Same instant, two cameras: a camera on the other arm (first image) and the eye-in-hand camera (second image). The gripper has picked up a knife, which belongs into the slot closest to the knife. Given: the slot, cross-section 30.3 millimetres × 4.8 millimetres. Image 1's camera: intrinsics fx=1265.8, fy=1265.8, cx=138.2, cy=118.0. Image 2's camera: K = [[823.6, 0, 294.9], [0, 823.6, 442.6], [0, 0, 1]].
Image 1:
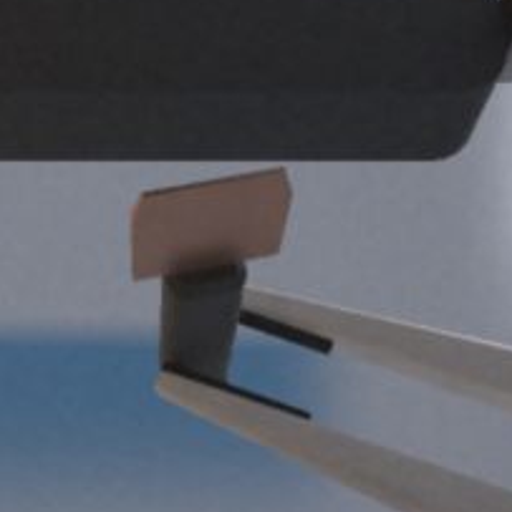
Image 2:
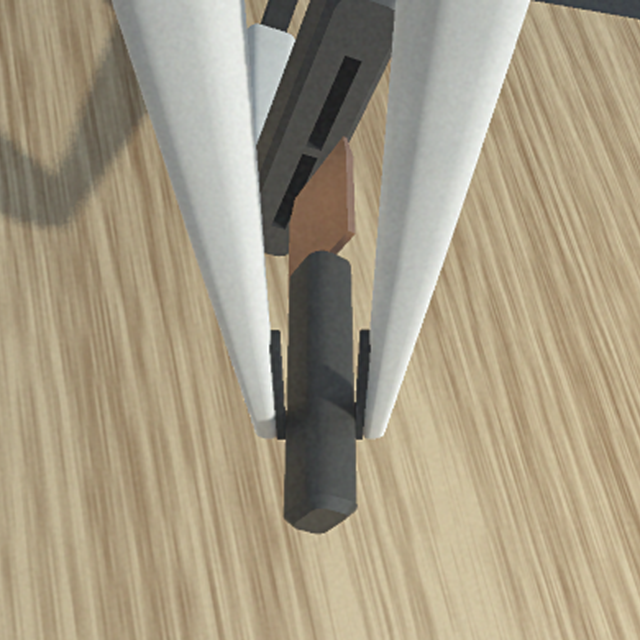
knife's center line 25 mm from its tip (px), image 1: (207, 243)
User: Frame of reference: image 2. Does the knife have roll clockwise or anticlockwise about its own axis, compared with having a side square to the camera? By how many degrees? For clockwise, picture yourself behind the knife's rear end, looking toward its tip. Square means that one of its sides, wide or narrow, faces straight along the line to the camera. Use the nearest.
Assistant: clockwise, 32°
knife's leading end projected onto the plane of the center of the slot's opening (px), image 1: (222, 113)
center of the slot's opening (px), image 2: (332, 105)
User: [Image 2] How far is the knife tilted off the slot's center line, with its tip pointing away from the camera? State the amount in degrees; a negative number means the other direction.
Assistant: 0
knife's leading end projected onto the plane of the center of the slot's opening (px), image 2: (320, 111)
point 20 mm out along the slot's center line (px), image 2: (332, 156)
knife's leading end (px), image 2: (320, 169)
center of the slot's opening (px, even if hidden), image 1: (241, 98)
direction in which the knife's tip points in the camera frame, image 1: [0.00, -0.49, -0.87]
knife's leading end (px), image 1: (214, 181)
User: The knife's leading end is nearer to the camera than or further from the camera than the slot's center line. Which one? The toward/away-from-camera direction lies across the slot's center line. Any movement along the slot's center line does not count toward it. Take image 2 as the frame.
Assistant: further
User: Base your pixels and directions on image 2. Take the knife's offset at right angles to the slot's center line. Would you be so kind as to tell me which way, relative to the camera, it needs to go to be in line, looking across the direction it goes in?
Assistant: Toward the camera
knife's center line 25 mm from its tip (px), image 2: (319, 240)
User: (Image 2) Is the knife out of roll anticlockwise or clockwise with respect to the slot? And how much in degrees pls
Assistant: clockwise, 11°
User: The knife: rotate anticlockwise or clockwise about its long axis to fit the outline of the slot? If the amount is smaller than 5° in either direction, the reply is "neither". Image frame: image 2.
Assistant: anticlockwise
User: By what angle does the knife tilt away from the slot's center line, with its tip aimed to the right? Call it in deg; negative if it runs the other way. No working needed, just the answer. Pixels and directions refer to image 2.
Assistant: 0
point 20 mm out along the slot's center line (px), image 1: (232, 160)
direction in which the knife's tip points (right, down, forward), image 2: [0.02, -0.86, 0.51]
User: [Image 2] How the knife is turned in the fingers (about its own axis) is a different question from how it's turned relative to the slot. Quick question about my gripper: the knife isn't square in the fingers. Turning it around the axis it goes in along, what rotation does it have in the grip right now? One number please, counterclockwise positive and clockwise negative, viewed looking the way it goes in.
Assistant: -32°
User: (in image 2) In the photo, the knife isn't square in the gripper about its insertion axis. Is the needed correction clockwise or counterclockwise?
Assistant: Counterclockwise
